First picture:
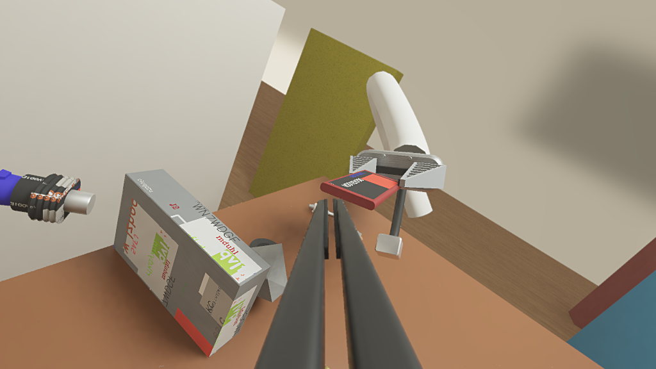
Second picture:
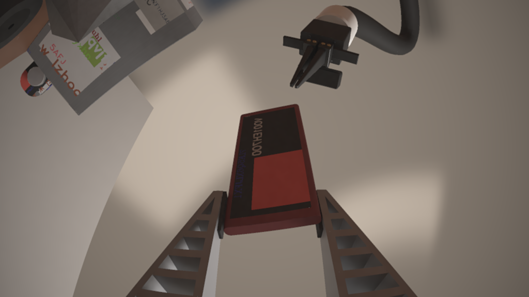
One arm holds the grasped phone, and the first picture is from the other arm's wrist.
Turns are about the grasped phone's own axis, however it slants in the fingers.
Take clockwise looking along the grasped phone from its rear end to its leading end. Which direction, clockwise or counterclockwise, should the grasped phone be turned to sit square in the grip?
clockwise
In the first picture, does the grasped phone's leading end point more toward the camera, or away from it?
toward
